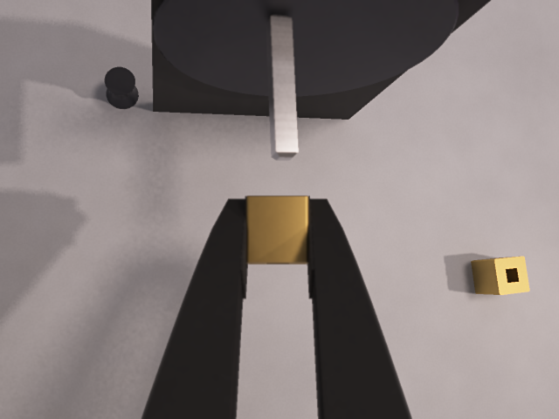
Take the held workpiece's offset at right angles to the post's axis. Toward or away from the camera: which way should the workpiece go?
Toward the camera

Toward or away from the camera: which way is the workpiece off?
Away from the camera

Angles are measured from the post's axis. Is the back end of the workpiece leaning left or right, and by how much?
Left, 2°

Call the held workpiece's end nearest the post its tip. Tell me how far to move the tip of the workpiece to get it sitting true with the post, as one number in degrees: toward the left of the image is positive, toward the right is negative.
2°

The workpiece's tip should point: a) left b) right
a

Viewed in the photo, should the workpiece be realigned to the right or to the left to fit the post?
Right

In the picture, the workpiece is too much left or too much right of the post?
Too much left
